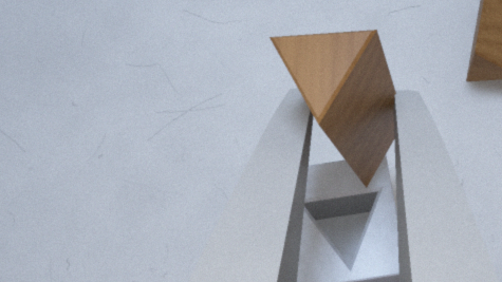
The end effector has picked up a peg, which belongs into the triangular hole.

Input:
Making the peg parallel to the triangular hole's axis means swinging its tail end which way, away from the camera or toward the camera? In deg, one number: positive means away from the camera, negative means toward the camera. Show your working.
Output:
Lower end at (367,144)
50 mm back along its center line: (332,83)
If it were straight, that would be at (363,63)
The difference has a component of 14.6 px toward the camera
At about 3.96 px/mm, that's 14.6 / 3.96 = 3.7 mm
Its tail end leans asin(3.7 / 50) = 4° that way, so its lower end points away from the camera
Answer: +4

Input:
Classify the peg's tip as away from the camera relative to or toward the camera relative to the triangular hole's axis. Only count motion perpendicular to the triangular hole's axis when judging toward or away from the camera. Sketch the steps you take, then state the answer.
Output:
Lower end at (367,144), triangular hole at (343,218)
Gap along the axis ≈ 7.5 mm
Pushed straight in, it lands at (367,153)
Its miss has a component of 61.8 px away from the camera
Scale that way ≈ 3.2 px/mm
Offset = 61.8 / 3.2 = 19.3 mm
Answer: away

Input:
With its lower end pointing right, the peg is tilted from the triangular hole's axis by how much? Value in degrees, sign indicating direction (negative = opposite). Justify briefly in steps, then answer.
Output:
Lower end at (367,144)
50 mm back along its center line: (332,83)
If it were straight, that would be at (363,63)
The difference has a component of 32.8 px left
At about 4.51 px/mm, that's 32.8 / 4.51 = 7.3 mm
Its tail end leans asin(7.3 / 50) = 8° that way, so its lower end points right
Answer: +8

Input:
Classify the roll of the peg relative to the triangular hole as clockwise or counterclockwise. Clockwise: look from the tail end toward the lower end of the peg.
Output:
clockwise
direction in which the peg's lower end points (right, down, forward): [0.19, 0.37, 0.91]
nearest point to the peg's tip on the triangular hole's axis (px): (341,211)
